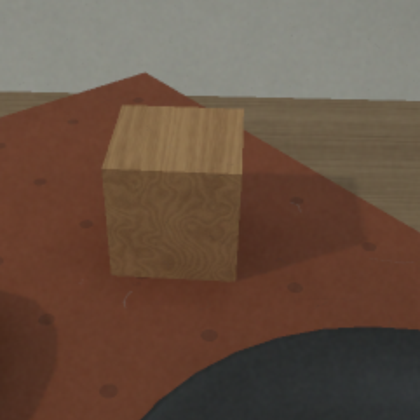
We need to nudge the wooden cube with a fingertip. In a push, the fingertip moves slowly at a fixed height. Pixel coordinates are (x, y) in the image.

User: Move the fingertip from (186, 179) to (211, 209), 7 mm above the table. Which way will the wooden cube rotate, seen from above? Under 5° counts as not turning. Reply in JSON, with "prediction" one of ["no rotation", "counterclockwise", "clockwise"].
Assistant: {"prediction": "clockwise"}
